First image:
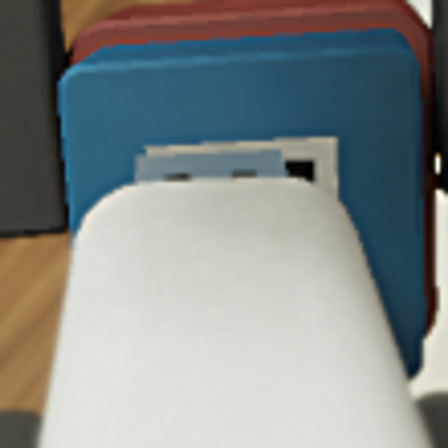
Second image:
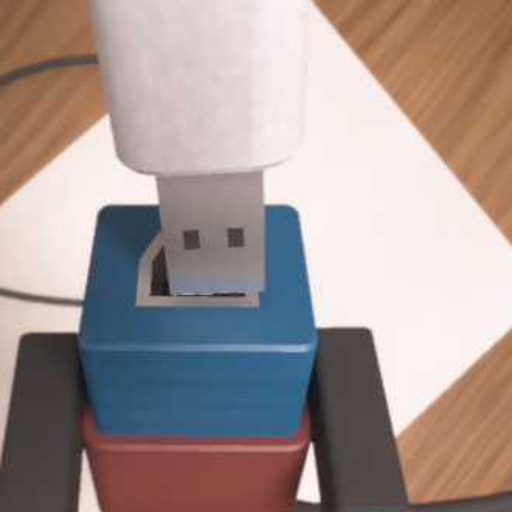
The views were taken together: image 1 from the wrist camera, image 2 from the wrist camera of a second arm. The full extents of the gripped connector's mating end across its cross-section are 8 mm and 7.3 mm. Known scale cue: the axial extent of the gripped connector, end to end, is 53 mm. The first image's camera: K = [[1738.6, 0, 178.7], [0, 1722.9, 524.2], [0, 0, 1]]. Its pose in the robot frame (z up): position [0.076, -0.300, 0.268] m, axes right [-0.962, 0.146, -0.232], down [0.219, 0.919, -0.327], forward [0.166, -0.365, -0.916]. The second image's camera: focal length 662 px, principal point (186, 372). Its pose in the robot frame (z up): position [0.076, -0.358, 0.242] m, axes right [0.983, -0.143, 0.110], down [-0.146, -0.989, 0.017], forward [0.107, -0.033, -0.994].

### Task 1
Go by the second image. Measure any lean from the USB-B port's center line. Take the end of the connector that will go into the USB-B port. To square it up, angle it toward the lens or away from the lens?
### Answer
Away from the lens

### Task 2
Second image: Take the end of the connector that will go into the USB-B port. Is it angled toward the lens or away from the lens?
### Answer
Toward the lens

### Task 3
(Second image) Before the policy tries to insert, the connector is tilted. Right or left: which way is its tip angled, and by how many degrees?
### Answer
Right, 5 degrees

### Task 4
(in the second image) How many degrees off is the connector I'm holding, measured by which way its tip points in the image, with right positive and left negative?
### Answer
5°

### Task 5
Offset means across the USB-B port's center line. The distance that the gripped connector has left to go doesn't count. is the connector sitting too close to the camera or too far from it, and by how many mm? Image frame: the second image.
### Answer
too close to the camera, 1.0 mm

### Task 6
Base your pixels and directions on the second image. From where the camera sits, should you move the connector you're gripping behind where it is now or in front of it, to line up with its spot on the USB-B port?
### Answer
Behind

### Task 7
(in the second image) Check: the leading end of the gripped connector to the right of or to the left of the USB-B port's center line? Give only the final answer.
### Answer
Right

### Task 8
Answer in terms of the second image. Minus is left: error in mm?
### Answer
1.8 mm
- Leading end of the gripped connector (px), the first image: (211, 215)
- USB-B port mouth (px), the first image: (244, 229)
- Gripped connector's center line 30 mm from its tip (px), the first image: (227, 415)
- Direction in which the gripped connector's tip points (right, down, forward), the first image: [-0.01, -0.44, 0.90]
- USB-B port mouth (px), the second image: (197, 267)
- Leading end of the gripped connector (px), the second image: (217, 269)
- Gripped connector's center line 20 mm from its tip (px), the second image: (201, 29)
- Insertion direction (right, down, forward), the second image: [0.01, 0.63, 0.78]
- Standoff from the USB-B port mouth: 0.7 mm
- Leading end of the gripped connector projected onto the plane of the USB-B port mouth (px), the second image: (217, 275)
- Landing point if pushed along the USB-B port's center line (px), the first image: (212, 213)

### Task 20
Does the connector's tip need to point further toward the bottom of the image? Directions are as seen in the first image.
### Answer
Yes
